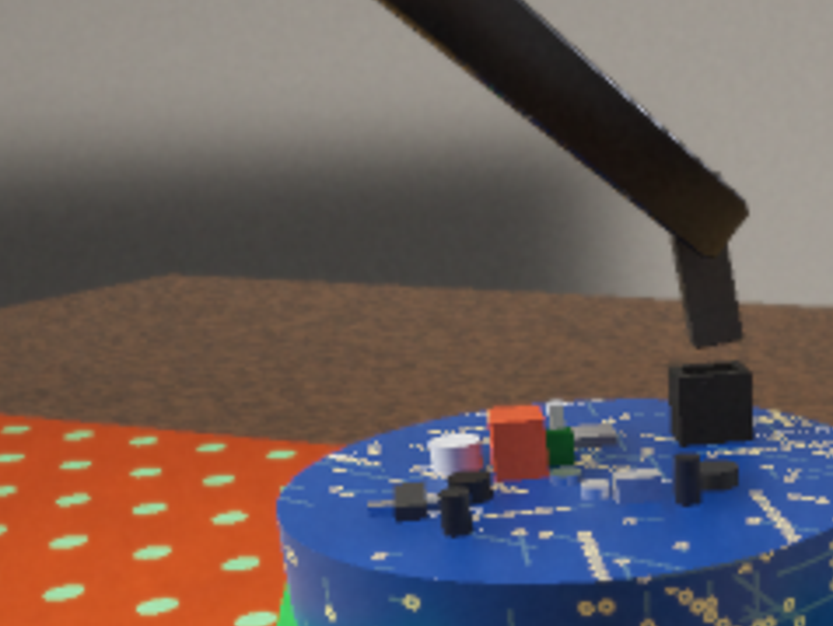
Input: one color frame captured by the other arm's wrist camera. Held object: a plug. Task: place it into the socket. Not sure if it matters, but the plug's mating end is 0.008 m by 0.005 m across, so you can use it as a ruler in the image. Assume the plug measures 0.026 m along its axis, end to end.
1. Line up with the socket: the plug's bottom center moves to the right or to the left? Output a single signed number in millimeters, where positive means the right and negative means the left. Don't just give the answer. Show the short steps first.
Bottom at (716, 342), socket at (709, 368)
Gap along the axis ≈ 4.3 mm
Pushed straight in, it lands at (717, 368)
Its miss has a component of 8.4 px to the right
Scale that way ≈ 6.19 px/mm
Offset = 8.4 / 6.19 = 1.4 mm
=> -1.4
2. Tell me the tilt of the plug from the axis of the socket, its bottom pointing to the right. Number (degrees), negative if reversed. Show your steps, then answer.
Bottom at (716, 342)
10 mm back along its center line: (705, 280)
If it were straight, that would be at (714, 279)
The difference has a component of 8.9 px to the left
At about 6.35 px/mm, that's 8.9 / 6.35 = 1.4 mm
Its rear end leans asin(1.4 / 10) = 8° that way, so its bottom points to the right
=> 8
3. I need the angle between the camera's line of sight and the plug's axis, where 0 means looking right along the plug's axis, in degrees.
77
